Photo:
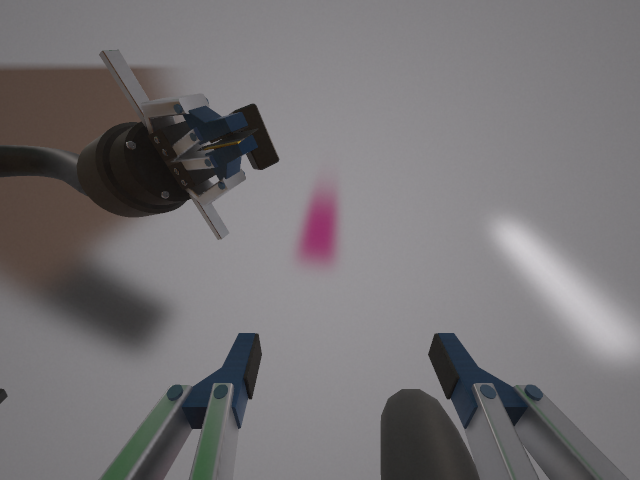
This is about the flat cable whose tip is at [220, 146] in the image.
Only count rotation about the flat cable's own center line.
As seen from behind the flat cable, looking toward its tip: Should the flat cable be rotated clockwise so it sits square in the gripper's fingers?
yes
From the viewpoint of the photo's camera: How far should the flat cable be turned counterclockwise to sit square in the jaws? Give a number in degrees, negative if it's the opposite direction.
+9
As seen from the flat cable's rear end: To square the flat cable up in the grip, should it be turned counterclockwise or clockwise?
clockwise
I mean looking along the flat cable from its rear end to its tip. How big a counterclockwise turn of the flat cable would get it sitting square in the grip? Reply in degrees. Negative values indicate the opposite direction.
-9
